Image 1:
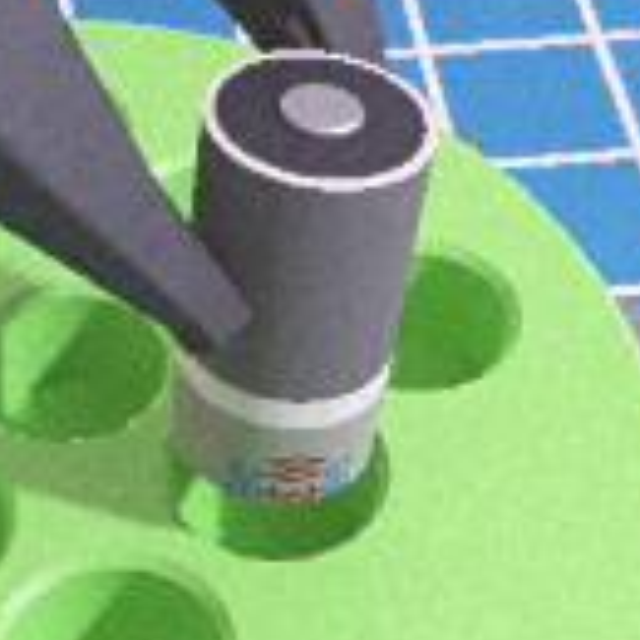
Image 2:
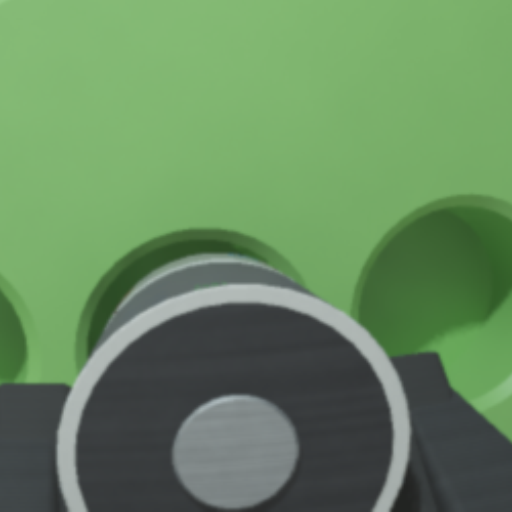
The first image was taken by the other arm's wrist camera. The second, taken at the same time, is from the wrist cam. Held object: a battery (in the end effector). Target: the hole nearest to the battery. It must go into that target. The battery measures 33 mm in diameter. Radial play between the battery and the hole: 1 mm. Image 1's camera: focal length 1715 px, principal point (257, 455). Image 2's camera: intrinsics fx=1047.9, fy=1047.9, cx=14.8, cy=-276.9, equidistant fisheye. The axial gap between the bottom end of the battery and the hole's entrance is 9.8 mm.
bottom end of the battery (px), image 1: (271, 430)
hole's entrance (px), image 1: (274, 468)
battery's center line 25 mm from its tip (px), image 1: (289, 313)
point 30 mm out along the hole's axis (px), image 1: (273, 345)
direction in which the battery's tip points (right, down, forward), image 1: [-0.11, 0.70, 0.70]
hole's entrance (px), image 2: (199, 345)
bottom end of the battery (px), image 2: (212, 358)
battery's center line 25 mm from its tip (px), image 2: (219, 387)
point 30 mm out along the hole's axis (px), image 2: (238, 382)
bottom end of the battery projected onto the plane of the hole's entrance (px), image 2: (201, 348)
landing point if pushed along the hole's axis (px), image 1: (271, 468)
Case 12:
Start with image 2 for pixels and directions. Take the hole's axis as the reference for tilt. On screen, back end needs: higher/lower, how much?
Lower, 2°
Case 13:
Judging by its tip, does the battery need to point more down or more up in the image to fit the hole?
up
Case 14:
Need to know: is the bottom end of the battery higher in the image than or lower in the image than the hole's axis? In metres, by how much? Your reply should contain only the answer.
0.0004 m lower
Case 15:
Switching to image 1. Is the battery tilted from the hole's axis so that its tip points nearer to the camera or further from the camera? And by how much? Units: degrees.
5° nearer
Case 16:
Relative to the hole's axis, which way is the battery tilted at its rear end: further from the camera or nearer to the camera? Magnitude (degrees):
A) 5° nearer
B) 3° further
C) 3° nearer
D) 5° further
D
